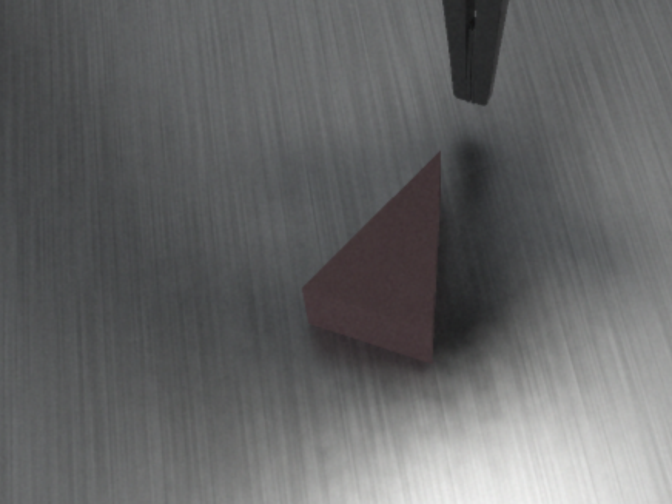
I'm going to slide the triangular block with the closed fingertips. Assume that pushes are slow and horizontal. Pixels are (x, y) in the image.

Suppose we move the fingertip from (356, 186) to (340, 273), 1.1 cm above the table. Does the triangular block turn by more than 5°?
Yes.
